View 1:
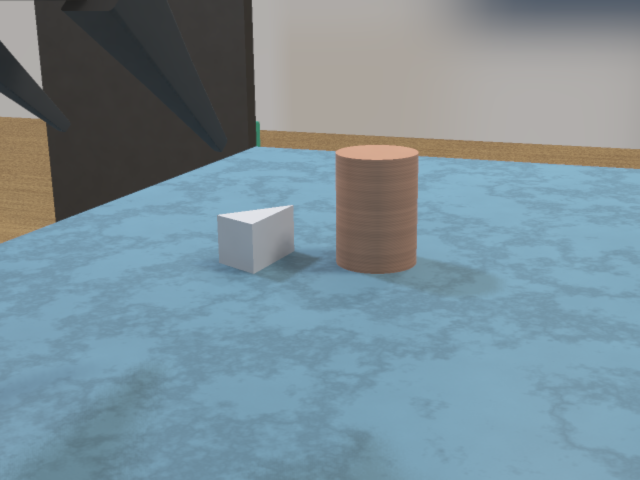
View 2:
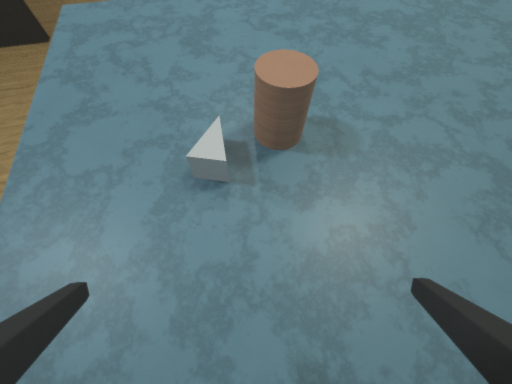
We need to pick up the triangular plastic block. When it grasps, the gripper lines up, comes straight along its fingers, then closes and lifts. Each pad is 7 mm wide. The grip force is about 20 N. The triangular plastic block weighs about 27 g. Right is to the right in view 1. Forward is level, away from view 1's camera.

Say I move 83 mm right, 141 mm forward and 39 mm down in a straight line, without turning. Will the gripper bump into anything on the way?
Yes
